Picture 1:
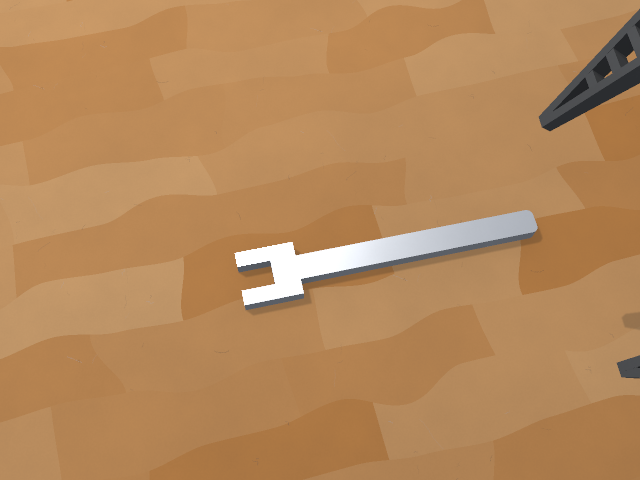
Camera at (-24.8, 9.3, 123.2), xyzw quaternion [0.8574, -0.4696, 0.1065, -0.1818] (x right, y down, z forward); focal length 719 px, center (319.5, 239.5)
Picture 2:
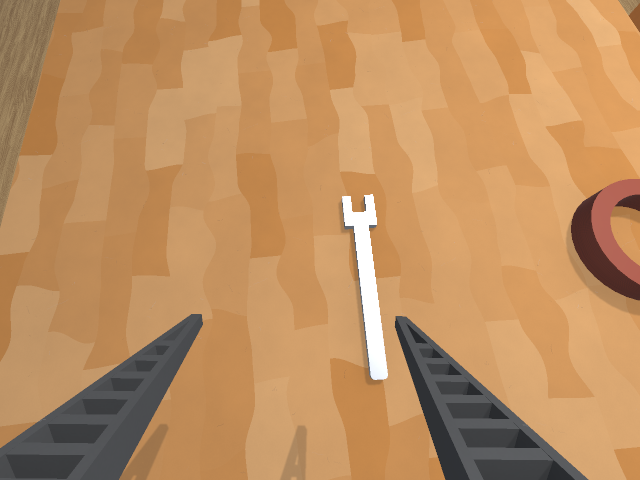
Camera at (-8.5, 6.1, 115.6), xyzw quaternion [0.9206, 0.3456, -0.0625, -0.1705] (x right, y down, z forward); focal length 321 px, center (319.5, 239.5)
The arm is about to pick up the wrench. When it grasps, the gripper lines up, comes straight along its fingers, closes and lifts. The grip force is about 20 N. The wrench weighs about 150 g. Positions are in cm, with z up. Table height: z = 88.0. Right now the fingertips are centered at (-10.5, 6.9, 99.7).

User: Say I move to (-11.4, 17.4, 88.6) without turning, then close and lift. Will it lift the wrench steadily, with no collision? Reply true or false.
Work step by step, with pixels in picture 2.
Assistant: Open fingertips: (326, 239) and (429, 240)
Their height above the table: 0.6 cm
Way in: clear.
The fingers overlap it by 0.5 cm from their tips.
Width at the pads: 1.3 cm
Once gripped, the pads press on it head-on.
Weight: about 150 g
Center of mass: (365, 270)
The pads can hold that.
Answer: true

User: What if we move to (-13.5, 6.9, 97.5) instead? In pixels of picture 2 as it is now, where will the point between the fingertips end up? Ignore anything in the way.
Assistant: (262, 290)

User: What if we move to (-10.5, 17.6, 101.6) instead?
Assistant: (435, 157)
